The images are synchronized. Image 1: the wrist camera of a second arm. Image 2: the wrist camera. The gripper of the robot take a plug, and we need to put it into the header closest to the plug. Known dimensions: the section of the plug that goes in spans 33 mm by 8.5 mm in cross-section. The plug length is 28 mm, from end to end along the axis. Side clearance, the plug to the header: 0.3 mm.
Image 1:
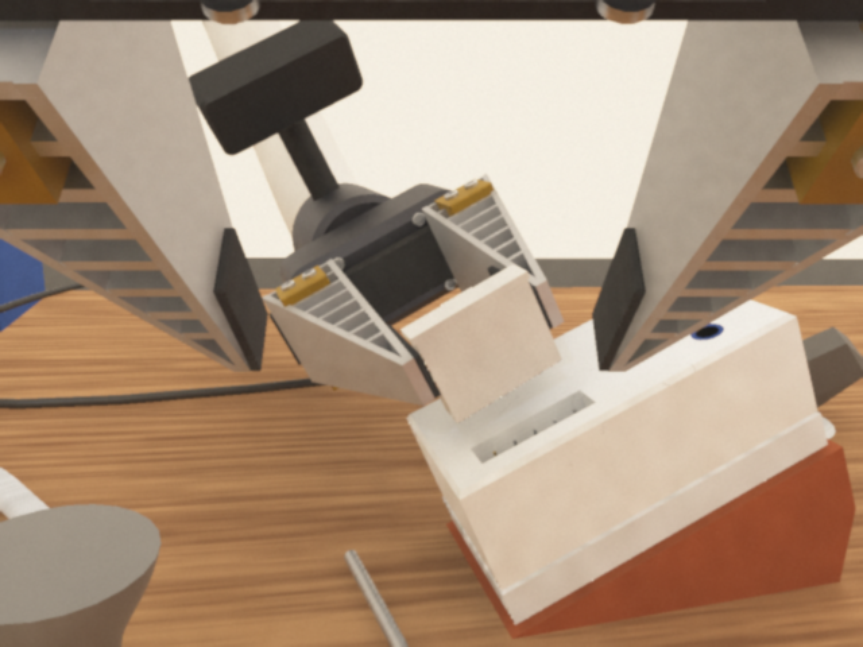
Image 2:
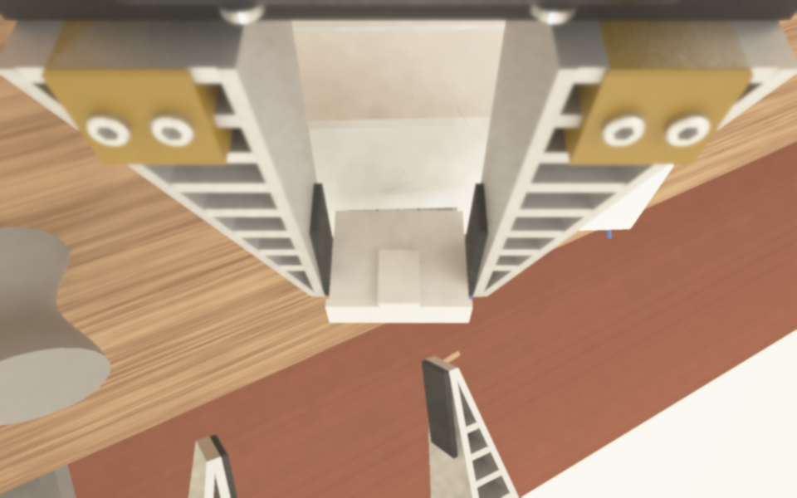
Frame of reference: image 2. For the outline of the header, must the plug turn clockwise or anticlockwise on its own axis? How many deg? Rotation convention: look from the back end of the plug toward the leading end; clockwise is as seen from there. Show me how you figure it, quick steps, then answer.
Across its leading end, its midline runs from [336, 219] to [461, 219]
Matched to the header, that would run from [336, 218] to [461, 219]
So it's rolled about 2° anticlockwise
Final answer: Clockwise, 2°

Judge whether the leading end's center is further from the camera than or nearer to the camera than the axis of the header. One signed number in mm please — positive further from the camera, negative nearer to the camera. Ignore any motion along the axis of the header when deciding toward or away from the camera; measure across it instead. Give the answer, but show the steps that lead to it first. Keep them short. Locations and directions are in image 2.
Image 2: leading end at [399, 219], header at [398, 217]
Image 1: leading end at [504, 386], header at [532, 425]
Let g be the gap along the axis, d the offset away from image 2's camera, and s the offset to the right in image 2
s ≈ 0.2 mm
In image 2 it looks 0.4 mm out along the axis: 0.83 g + 0.55 d = 0.4
In image 1 it looks 12.4 mm out along the axis: 0.85 g - 0.5 d + 0.15 s = 12.4
Solving: g = 7.9 mm, d = -11.2 mm
Final answer: -11.2

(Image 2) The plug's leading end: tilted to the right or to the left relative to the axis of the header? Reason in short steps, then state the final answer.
Leading end at [399, 219]
20 mm back along its center line: [399, 286]
If it were straight, that would be at [403, 286]
The difference has a component of 4.4 px to the left
At about 4.03 px/mm, that's 4.4 / 4.03 = 1.1 mm
Its back end leans asin(1.1 / 20) = 3° that way, so its leading end points to the right
Final answer: Right

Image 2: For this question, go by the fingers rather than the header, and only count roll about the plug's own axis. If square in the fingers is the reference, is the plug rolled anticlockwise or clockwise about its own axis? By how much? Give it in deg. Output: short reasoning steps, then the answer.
Across its leading end, its midline runs from [336, 219] to [461, 219]
Square in the fingers, that would run from [336, 219] to [461, 219]
So it's rolled about 0°
Final answer: 0°
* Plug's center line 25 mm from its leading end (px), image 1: [467, 309]
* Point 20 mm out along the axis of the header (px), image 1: [506, 361]
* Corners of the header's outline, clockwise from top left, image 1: [470, 448], [579, 389], [596, 402], [482, 464]
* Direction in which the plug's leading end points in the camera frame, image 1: [0.42, 0.83, 0.37]
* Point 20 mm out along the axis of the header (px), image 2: [402, 279]
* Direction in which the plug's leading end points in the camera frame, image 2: [0.00, -0.87, 0.49]
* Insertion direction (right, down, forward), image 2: [-0.06, -0.87, 0.49]
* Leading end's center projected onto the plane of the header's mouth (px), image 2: [397, 194]
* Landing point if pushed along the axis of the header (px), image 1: [514, 410]
